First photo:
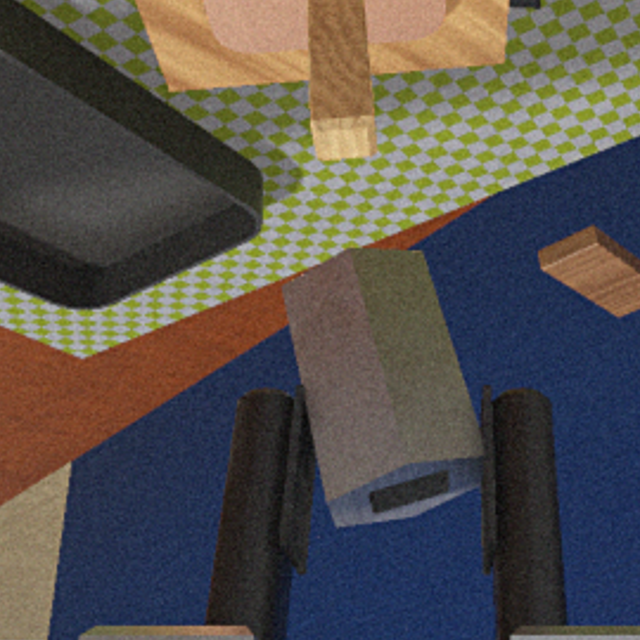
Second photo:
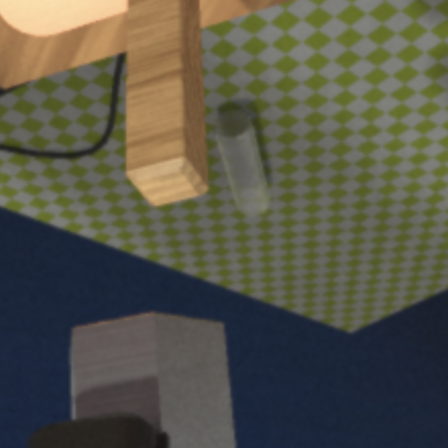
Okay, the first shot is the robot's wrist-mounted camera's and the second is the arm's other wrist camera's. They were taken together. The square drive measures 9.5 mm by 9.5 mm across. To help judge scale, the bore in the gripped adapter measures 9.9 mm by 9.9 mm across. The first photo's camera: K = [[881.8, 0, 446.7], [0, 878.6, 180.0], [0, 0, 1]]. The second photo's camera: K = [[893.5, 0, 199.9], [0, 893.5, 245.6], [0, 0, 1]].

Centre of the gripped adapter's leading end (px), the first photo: [355, 286]
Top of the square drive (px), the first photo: [345, 144]
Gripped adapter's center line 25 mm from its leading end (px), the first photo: [400, 457]
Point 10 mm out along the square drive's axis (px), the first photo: [348, 198]
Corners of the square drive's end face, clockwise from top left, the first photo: [316, 130], [369, 125], [373, 157], [322, 162]
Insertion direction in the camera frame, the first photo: [-0.11, -0.80, 0.58]
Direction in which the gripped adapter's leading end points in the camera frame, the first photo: [-0.28, -0.78, 0.55]
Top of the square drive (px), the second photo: [167, 188]
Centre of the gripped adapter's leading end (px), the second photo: [144, 336]
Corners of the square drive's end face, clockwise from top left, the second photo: [131, 181], [182, 168], [202, 196], [154, 208]
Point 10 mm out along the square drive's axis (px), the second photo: [168, 248]
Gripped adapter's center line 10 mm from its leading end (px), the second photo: [149, 410]
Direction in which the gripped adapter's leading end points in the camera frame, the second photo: [-0.08, -0.93, 0.35]
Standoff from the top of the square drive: 22.6 mm
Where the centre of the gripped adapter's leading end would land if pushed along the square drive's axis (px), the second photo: [144, 195]
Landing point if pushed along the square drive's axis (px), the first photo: [347, 159]
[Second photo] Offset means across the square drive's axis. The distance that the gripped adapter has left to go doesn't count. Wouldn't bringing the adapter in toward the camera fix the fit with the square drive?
Yes
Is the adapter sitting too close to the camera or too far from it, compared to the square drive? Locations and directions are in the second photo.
Too far
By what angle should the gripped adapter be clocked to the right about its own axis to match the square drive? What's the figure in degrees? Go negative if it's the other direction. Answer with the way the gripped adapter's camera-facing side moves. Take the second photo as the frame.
0.0
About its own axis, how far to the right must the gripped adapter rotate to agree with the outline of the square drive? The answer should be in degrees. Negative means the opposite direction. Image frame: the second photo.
0.0
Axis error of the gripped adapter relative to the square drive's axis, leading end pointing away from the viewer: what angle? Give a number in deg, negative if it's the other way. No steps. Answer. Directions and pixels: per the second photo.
-9.3
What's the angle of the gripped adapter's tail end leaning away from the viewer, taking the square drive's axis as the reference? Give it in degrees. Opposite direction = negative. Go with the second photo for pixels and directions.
9.3
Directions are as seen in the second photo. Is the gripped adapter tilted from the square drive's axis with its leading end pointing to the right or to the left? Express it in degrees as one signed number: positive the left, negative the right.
3.2
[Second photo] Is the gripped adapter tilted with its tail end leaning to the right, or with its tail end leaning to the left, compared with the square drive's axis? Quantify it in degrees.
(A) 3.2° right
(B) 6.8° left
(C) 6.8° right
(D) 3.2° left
A
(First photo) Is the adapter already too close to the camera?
No
